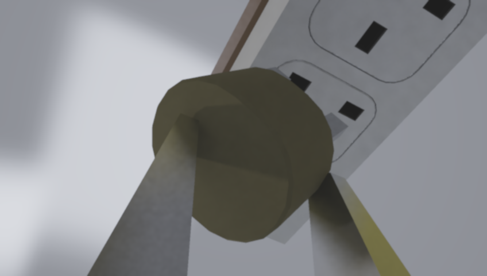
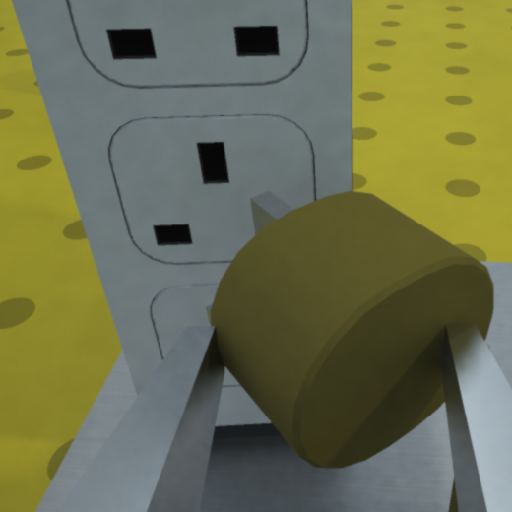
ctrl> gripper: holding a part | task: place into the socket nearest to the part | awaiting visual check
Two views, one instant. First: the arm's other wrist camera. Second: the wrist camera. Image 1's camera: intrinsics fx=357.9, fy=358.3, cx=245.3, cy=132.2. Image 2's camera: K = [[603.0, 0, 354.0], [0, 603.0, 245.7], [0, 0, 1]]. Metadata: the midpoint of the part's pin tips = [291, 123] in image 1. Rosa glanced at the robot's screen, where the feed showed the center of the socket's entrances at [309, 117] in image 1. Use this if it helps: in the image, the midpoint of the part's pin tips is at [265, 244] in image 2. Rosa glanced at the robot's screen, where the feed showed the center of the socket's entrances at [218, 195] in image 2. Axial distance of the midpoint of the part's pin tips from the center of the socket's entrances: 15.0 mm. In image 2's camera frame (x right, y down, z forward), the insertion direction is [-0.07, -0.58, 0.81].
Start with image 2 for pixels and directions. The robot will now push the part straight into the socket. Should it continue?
No. Swing the part's back end 33.3° to the left and 9.1° further from the camera, pivoting on its leading end. Shift the part 10.5 mm to the left. Then push it straight in.

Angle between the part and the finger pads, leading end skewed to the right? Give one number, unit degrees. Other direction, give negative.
-38.5
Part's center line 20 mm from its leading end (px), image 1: [258, 139]
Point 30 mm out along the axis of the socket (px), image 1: [319, 173]
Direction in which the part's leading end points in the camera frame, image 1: [0.54, -0.24, 0.81]
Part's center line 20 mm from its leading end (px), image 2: [326, 298]
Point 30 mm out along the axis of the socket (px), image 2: [197, 287]
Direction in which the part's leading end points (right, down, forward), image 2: [-0.62, -0.46, 0.64]
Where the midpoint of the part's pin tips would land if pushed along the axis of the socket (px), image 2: [268, 203]
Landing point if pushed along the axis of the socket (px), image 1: [288, 100]
